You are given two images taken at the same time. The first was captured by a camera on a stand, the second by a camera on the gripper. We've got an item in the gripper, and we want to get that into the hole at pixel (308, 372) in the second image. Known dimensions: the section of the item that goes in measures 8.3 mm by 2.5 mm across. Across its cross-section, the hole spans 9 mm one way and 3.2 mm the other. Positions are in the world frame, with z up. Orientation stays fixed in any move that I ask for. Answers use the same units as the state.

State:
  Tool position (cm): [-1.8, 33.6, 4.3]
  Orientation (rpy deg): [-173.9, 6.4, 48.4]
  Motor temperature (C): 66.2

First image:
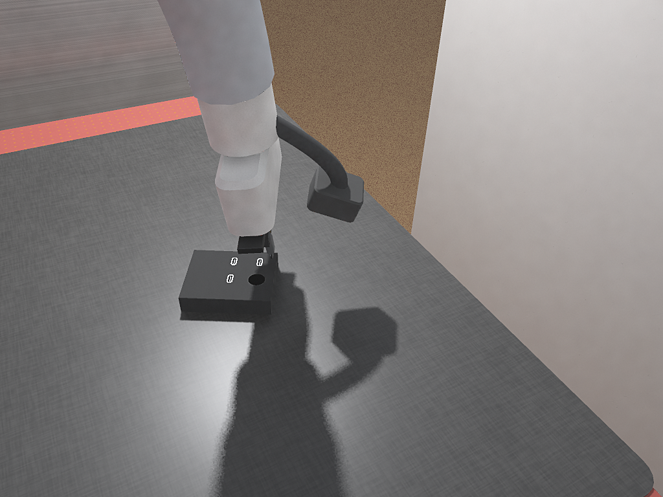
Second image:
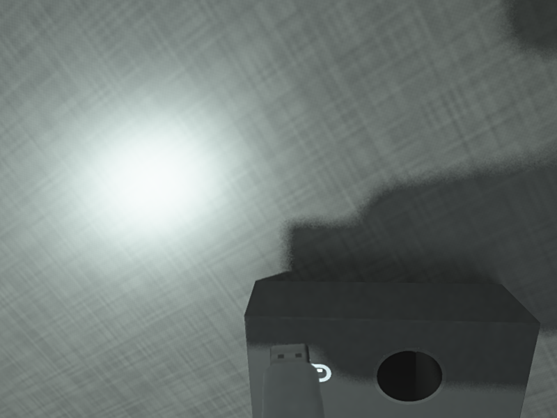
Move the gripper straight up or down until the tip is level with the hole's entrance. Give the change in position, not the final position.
[0.0, 0.0, -0.5]

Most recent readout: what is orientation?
[-173.9, 6.4, 48.4]
